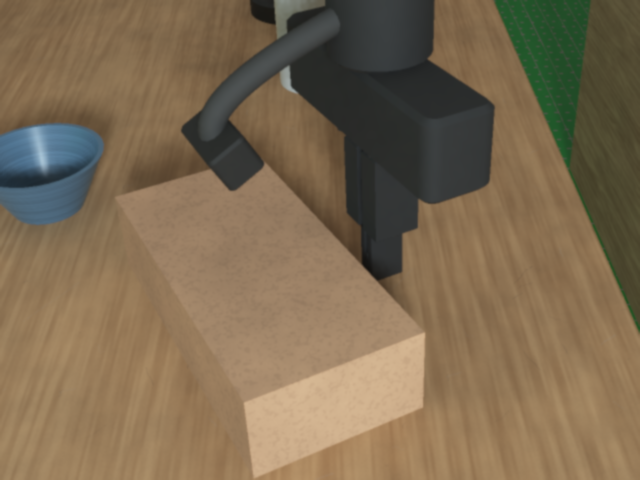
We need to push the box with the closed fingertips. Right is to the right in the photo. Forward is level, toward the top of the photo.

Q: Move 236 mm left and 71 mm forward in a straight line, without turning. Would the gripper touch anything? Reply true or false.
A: true
